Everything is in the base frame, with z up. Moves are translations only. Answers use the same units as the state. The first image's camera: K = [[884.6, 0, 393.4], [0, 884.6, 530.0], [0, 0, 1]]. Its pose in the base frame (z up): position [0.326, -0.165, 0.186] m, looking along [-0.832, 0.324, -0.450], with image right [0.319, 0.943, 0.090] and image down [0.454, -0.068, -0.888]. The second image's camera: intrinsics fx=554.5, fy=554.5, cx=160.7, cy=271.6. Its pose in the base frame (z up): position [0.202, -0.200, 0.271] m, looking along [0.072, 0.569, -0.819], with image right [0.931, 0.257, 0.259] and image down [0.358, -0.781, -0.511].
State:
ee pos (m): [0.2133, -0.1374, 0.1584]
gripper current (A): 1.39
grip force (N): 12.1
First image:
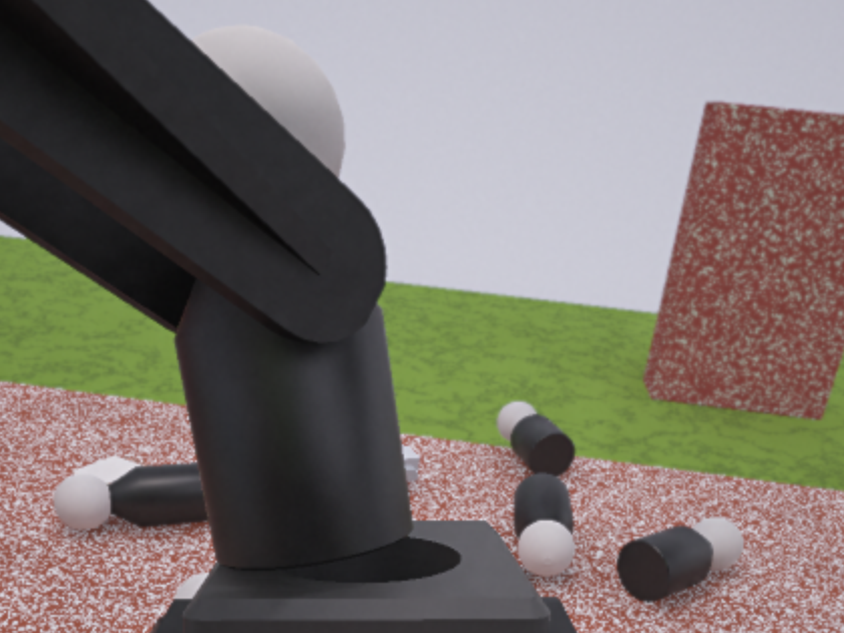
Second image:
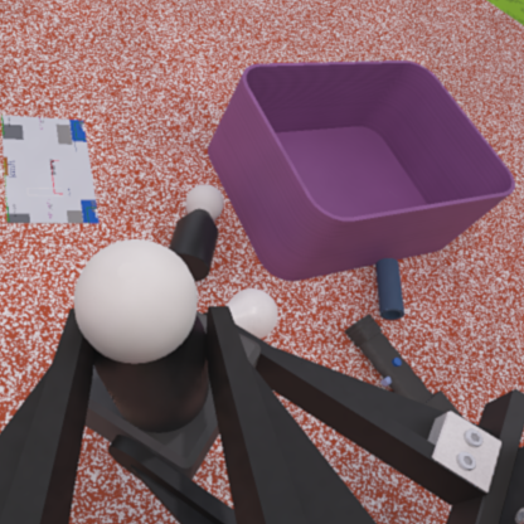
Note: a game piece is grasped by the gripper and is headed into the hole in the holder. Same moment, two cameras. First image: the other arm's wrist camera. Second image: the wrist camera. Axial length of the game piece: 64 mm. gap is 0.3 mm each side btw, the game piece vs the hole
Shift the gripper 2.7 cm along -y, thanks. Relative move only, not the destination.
[0.0000, -0.0270, 0.0000]

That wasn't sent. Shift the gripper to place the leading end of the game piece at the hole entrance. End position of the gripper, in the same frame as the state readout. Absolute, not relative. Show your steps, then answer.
Now at [0.2133, -0.1374, 0.1584]
Move by [-0.0009, 0.0074, -0.0031]
x: 0.2133 - 0.0009 = 0.2124
y: -0.1374 + 0.0074 = -0.1300
z: 0.1584 - 0.0031 = 0.1553
Final answer: [0.2124, -0.1300, 0.1553]
